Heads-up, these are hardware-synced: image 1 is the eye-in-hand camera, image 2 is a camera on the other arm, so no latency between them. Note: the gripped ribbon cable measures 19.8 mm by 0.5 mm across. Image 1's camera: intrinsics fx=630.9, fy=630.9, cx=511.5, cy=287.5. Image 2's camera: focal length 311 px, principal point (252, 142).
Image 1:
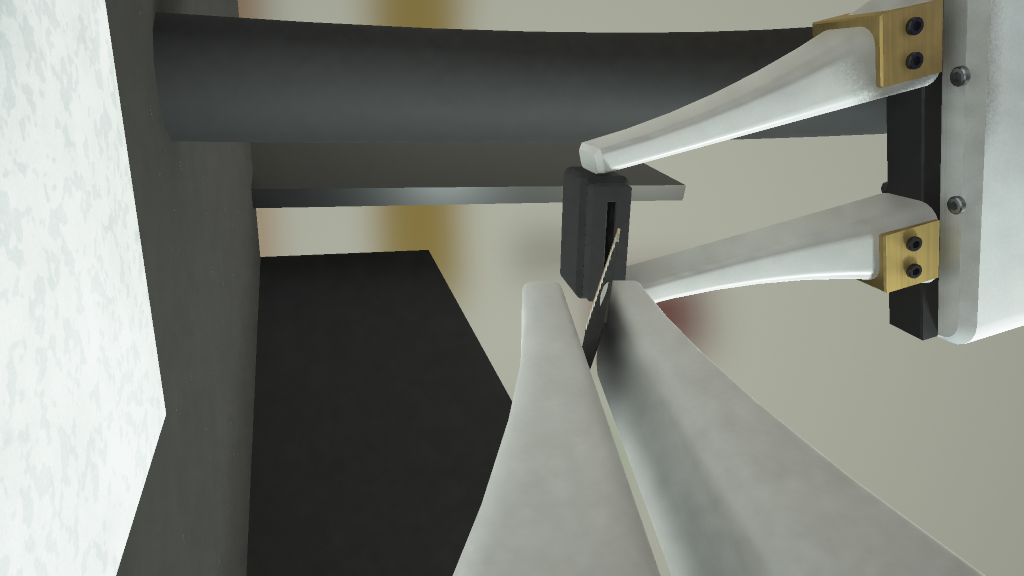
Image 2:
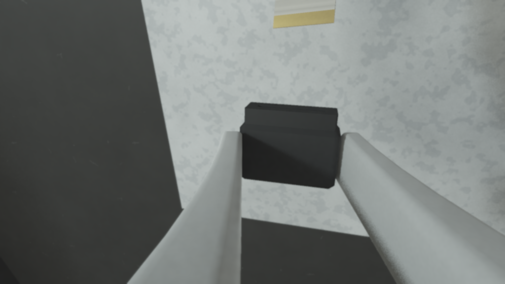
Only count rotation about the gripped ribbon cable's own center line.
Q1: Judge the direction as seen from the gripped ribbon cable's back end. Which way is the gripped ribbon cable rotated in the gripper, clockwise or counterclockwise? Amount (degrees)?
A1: clockwise, 14°

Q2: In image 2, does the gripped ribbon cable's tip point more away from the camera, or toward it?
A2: toward

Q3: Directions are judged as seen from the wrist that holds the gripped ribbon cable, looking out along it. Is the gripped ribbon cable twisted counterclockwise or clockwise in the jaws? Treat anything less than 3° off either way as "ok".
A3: clockwise
